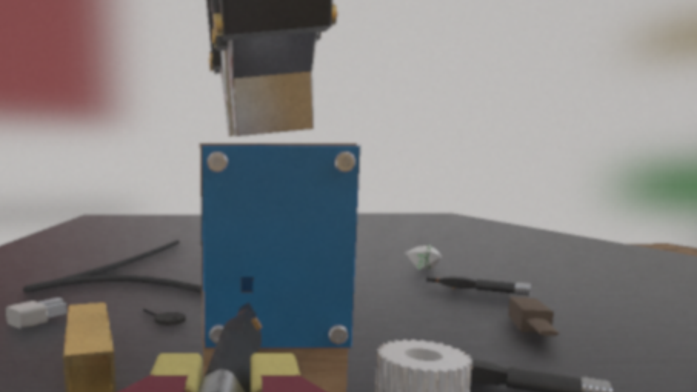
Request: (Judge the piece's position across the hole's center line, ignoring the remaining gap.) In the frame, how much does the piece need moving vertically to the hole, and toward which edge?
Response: 5.9 mm, toward the top edge
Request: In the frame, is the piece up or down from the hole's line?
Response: It's down from the line in the frame.
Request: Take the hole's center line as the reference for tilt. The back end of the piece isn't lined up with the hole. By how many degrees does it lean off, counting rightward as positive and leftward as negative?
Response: -5°
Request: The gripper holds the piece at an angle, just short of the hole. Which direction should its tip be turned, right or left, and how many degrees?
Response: Left, 5 degrees
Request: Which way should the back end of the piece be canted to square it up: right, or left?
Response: It should be canted right.
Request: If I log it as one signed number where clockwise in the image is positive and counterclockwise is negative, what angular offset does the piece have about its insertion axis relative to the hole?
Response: -31°
